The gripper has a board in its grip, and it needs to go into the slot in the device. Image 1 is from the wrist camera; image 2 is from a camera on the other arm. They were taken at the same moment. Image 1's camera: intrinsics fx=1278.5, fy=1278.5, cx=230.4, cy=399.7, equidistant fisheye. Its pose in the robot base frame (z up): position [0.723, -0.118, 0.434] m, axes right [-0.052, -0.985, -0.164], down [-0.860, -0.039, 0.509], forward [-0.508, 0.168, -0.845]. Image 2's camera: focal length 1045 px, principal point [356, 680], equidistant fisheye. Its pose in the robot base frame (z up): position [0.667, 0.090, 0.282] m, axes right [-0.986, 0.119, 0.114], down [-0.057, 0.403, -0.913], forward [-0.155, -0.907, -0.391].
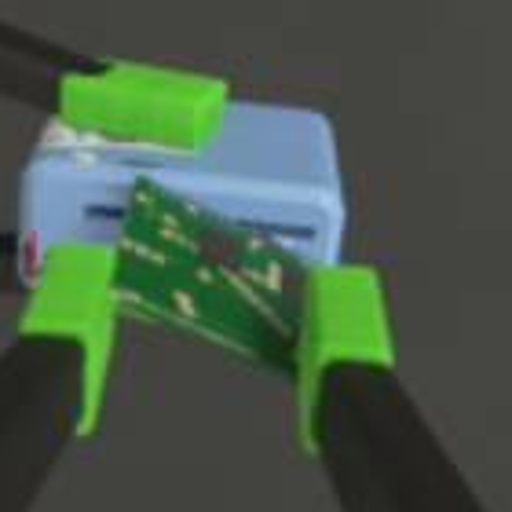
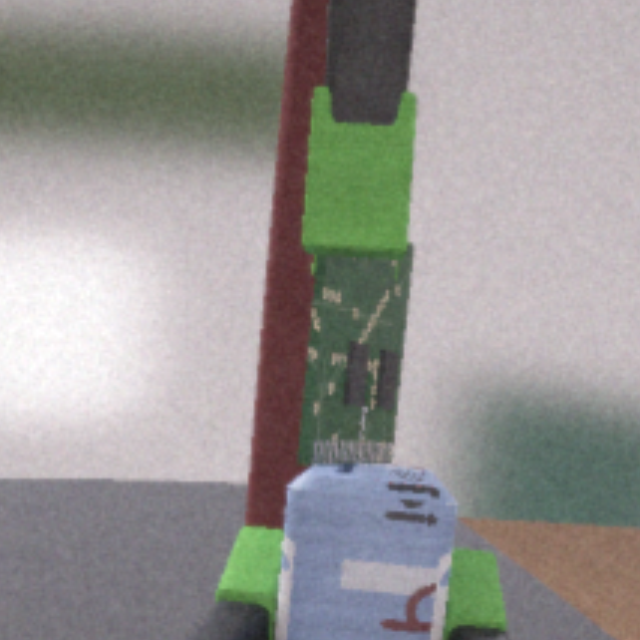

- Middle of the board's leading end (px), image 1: [238, 226]
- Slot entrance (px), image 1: [199, 221]
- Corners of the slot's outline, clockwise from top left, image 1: [84, 203], [316, 228], [314, 240], [83, 216]
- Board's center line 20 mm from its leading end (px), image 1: [236, 280]
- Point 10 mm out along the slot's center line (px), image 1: [196, 247]
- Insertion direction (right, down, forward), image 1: [0.02, -0.51, 0.86]
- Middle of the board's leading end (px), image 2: [348, 464]
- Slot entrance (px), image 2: [346, 466]
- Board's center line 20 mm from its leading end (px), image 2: [360, 347]
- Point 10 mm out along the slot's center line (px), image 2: [353, 406]
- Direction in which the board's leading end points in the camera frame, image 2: [-0.10, 0.96, 0.26]
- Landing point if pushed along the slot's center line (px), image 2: [348, 464]
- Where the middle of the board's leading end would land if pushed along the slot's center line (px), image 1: [238, 226]
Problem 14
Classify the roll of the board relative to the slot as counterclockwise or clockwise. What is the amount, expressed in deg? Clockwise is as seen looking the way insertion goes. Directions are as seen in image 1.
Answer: 21.6° clockwise
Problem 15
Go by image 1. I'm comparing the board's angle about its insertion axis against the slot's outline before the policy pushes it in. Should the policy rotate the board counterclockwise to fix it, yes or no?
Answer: Yes.
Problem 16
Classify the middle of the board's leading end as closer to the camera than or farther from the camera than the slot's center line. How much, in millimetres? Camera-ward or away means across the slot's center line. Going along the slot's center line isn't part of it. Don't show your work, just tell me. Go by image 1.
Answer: 0.3 mm farther
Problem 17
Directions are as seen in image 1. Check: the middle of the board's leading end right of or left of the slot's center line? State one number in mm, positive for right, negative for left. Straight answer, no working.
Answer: 6.3
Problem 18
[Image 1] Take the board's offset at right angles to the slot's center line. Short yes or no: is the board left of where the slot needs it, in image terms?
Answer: No
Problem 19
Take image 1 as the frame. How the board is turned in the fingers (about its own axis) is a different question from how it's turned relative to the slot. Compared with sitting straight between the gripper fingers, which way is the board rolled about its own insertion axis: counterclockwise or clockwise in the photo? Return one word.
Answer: clockwise
